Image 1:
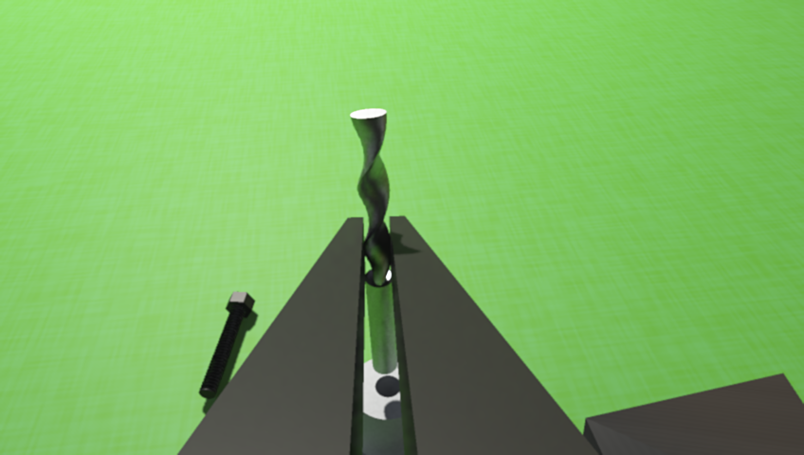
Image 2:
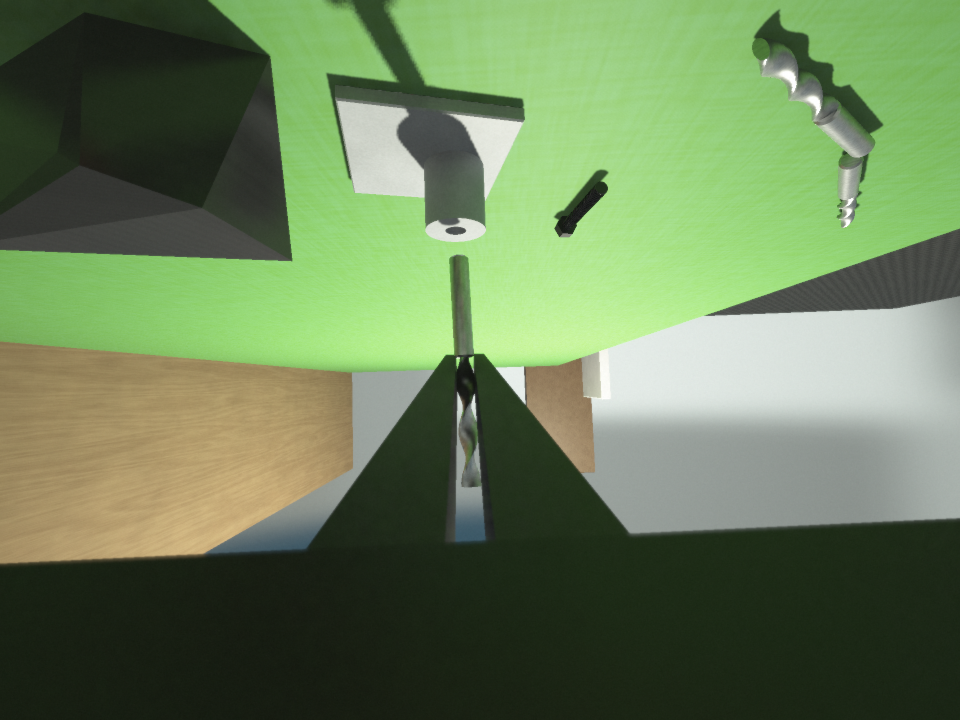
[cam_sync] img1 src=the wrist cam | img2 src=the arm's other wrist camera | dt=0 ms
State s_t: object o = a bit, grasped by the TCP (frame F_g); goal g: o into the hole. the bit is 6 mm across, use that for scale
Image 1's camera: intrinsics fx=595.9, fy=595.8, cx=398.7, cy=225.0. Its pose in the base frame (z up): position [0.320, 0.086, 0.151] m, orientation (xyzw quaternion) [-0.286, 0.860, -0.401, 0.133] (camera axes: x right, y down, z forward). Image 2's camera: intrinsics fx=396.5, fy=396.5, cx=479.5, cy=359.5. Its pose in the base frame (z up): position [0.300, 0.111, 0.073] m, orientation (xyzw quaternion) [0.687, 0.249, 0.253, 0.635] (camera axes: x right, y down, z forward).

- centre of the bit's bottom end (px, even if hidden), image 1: (385, 365)
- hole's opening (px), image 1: (388, 386)
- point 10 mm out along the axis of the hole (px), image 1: (387, 361)
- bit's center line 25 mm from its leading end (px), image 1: (380, 295)
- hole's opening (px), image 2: (455, 230)
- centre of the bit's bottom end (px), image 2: (458, 257)
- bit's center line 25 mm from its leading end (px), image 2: (463, 337)
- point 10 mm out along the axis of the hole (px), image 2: (456, 262)
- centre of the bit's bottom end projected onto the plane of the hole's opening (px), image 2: (457, 230)
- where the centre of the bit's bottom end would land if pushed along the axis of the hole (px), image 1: (385, 385)
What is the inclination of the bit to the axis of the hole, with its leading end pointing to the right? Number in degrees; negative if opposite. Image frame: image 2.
-1.5
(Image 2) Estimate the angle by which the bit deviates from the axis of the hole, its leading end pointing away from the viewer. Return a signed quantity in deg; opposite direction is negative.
0.8
